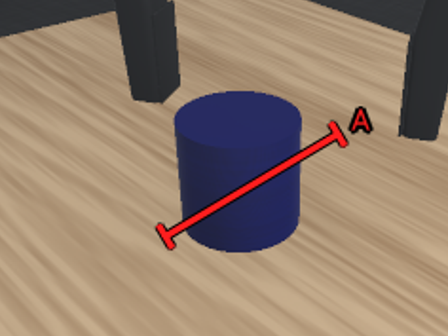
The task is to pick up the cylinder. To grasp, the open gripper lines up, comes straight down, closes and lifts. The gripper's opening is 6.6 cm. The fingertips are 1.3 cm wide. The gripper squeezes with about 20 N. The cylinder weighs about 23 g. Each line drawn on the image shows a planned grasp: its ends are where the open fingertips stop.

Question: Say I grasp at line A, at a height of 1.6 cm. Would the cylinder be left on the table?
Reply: No.
